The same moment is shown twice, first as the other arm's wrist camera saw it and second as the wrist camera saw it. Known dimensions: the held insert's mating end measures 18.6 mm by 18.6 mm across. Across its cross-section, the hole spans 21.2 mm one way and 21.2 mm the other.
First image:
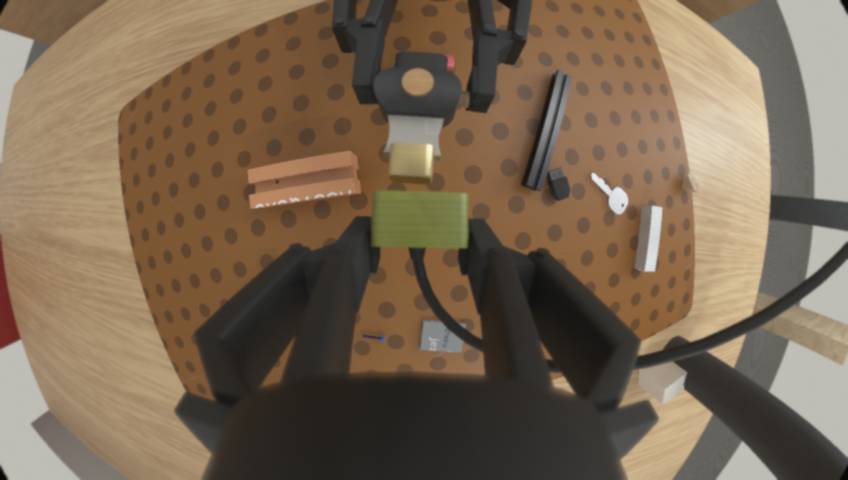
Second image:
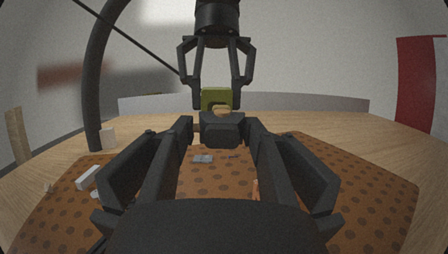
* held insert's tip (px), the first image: (410, 180)
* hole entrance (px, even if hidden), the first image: (418, 199)
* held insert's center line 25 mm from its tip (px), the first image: (415, 126)
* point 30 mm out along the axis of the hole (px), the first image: (419, 133)
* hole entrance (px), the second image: (217, 111)
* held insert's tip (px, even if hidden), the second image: (221, 113)
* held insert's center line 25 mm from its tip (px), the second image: (221, 121)
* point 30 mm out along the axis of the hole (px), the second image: (218, 121)
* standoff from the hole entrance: 8.3 mm
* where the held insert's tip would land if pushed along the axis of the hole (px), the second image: (220, 111)
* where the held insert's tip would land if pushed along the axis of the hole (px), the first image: (409, 199)

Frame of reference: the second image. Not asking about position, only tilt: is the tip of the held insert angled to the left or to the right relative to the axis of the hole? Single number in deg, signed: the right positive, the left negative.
+3

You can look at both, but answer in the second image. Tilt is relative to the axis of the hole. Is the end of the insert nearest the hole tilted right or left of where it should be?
right

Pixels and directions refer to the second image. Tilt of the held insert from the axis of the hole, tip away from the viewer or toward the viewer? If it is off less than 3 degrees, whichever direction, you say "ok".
ok

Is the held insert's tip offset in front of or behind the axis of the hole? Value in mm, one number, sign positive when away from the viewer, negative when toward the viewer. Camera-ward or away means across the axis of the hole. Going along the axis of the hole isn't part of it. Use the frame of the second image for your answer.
-0.1

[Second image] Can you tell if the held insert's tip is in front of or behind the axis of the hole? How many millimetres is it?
in front, 0.1 mm

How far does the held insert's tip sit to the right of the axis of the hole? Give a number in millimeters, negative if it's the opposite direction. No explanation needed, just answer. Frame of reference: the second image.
+3.6

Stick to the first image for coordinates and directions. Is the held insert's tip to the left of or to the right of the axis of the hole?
left
